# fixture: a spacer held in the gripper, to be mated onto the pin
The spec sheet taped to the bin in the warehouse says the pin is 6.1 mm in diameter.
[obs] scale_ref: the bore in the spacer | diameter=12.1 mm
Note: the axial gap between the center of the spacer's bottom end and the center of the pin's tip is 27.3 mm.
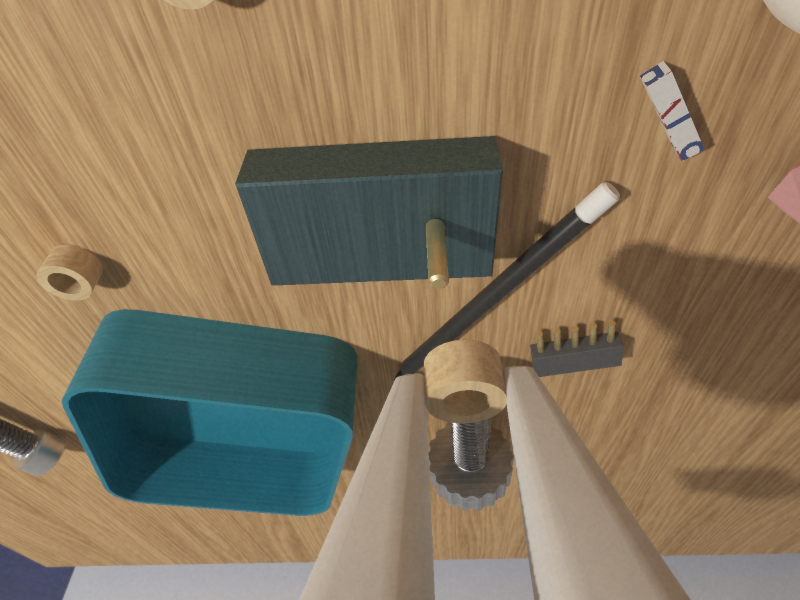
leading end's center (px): (461, 362)
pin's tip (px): (438, 284)
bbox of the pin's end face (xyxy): [431, 279, 445, 288]
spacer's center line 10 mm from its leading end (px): (465, 395)
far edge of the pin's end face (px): (439, 288)
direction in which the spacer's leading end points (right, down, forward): [0.00, -0.74, 0.67]
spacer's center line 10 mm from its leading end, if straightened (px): (465, 395)
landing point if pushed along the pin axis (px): (454, 286)
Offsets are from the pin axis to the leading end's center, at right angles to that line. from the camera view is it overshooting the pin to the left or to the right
to the right
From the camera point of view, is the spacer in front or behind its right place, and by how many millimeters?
Behind, 1.4 mm
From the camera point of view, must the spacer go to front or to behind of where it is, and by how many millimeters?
To front, 1.4 mm
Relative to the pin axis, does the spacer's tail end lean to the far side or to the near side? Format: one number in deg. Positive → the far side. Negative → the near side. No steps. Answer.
0
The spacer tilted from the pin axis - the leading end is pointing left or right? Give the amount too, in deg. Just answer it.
1° left
